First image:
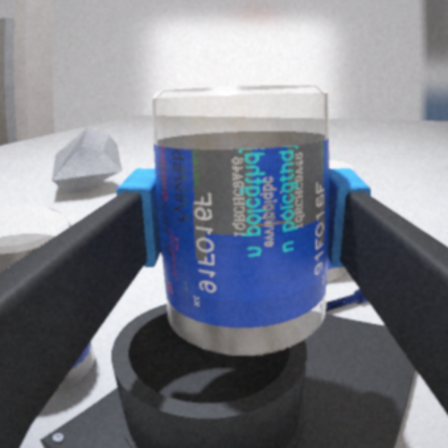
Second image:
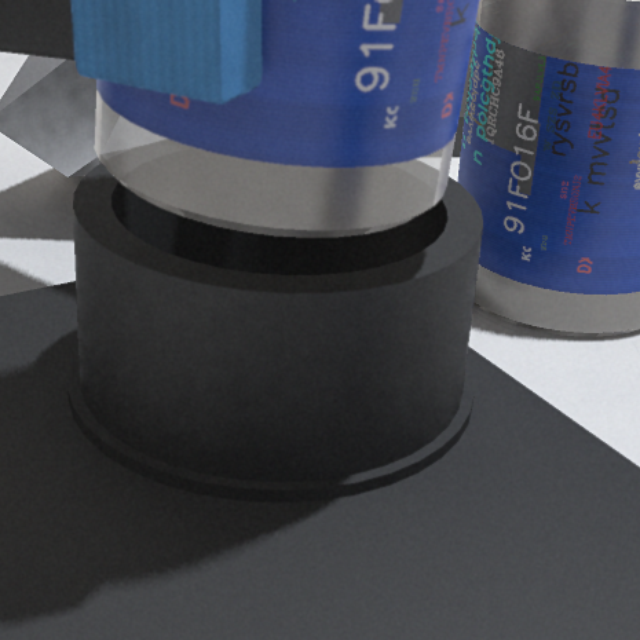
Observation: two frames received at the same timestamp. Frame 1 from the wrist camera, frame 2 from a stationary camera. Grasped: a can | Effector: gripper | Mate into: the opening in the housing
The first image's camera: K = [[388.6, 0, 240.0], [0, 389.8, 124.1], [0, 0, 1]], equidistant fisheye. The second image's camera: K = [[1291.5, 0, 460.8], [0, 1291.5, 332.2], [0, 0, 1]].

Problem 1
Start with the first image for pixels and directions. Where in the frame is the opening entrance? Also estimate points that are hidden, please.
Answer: [208, 346]

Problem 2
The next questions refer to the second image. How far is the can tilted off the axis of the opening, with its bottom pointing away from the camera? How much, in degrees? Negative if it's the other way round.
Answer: 0

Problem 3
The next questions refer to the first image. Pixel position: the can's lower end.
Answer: [246, 313]

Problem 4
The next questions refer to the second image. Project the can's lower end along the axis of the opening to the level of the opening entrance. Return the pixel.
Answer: [271, 235]

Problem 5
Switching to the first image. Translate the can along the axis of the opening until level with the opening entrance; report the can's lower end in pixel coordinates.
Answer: [246, 338]

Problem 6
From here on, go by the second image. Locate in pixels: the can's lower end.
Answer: [273, 169]

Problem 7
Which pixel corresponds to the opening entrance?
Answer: [282, 201]

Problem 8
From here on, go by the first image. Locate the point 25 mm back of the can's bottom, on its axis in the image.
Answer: [244, 245]

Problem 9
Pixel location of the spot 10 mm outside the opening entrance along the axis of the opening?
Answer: [207, 323]

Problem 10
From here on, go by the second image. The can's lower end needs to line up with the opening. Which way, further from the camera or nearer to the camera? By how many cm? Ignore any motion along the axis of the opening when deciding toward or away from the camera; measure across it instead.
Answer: 1.35 cm further

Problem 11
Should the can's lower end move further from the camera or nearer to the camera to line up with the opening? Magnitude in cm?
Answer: 1.35 cm further

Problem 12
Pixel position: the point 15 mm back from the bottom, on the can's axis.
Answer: [284, 71]

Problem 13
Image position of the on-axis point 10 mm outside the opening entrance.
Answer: [285, 143]

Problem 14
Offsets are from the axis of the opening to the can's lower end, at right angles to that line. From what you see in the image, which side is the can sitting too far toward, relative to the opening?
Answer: The left
